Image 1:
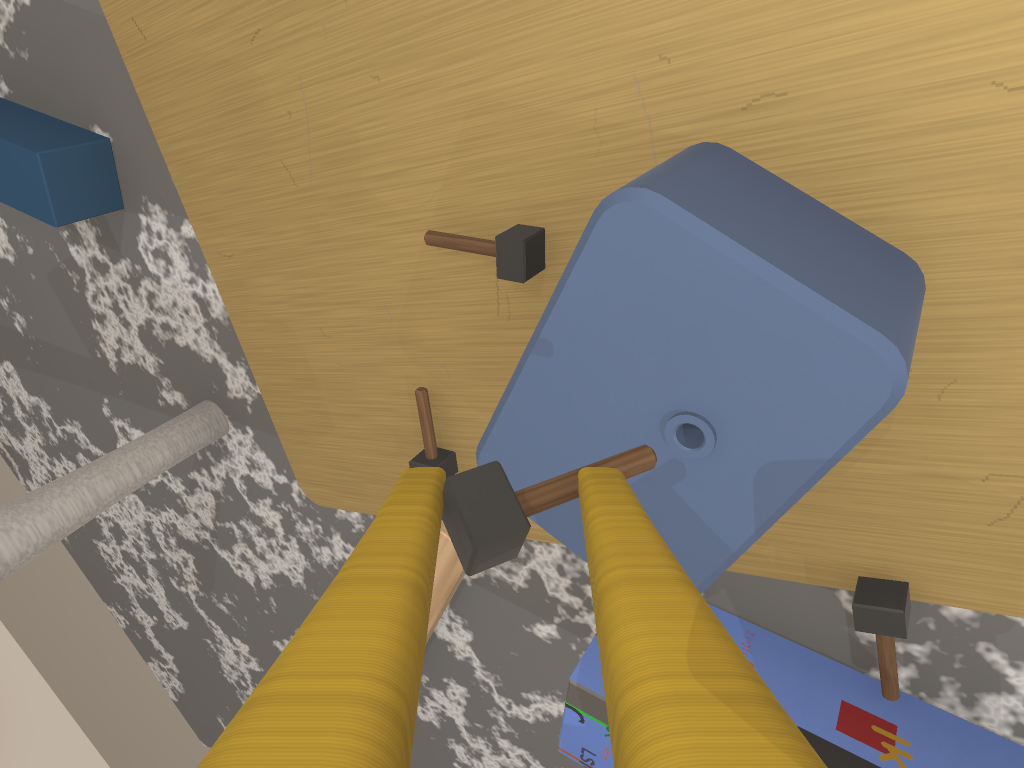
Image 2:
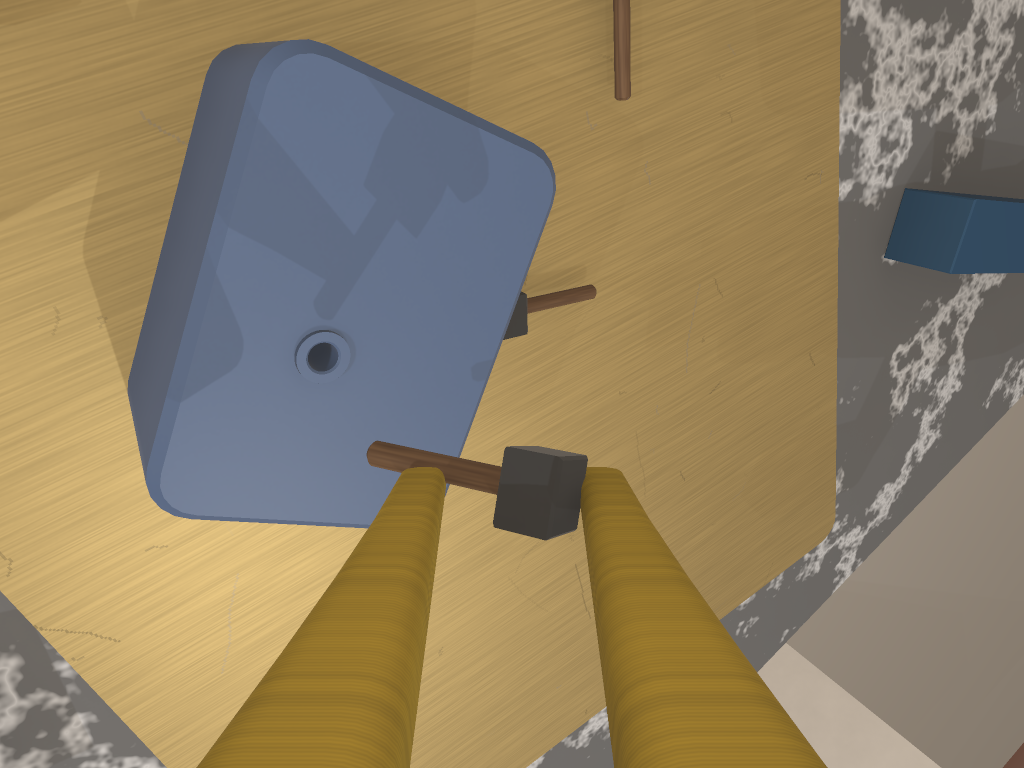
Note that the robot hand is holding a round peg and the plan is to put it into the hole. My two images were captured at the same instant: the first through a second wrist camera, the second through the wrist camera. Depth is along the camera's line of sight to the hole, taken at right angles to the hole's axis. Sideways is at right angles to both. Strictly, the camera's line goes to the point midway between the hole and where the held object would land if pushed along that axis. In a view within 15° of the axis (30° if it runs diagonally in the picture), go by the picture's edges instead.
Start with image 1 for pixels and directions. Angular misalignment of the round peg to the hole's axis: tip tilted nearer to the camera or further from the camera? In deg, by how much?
nearer, 16.1 degrees
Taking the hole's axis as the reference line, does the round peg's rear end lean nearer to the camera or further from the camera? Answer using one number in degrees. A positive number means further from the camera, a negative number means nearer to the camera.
+16.1
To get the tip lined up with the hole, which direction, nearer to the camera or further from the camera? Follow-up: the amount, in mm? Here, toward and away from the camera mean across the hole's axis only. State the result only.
further, 8 mm
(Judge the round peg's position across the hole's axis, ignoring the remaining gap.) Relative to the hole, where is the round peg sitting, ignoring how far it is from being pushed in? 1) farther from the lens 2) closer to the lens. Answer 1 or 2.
2
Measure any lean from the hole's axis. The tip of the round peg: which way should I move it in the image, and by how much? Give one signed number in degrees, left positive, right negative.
29.7°
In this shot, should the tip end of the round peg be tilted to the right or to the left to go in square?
It should be tilted to the left.
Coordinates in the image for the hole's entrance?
(689, 437)
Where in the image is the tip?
(651, 455)
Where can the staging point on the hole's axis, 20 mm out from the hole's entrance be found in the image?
(651, 496)
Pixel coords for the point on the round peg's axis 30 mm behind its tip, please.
(482, 519)
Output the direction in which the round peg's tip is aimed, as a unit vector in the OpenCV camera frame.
[0.89, -0.27, 0.35]
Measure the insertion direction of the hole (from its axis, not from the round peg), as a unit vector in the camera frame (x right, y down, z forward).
[0.50, -0.44, 0.74]
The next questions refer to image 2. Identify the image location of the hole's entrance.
(323, 358)
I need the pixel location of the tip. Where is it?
(371, 452)
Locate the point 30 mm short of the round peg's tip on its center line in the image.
(542, 490)
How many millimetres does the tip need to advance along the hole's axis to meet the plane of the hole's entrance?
21 mm
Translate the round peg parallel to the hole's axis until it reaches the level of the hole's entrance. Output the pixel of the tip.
(332, 402)
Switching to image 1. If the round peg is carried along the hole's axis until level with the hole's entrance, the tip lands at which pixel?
(692, 396)
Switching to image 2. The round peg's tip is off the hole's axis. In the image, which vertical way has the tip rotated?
Down
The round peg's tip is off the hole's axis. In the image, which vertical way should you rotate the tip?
Up
